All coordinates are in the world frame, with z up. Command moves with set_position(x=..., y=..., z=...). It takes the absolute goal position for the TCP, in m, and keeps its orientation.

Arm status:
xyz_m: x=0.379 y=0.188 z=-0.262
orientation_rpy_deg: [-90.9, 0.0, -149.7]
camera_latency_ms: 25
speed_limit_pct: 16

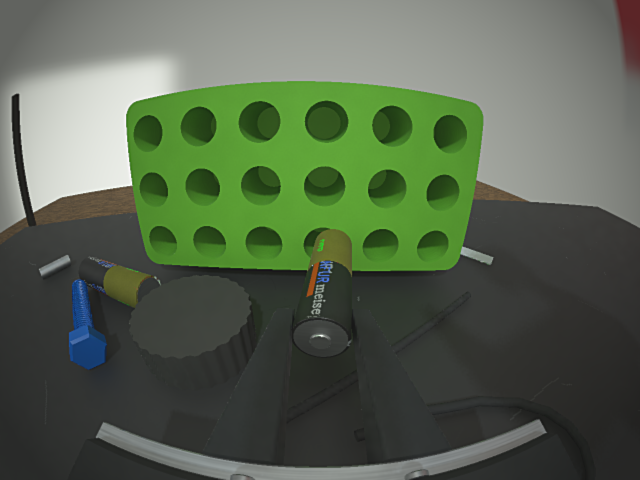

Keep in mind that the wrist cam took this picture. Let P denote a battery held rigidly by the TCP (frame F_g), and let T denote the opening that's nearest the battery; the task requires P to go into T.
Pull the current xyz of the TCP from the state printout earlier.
x=0.379 y=0.188 z=-0.262
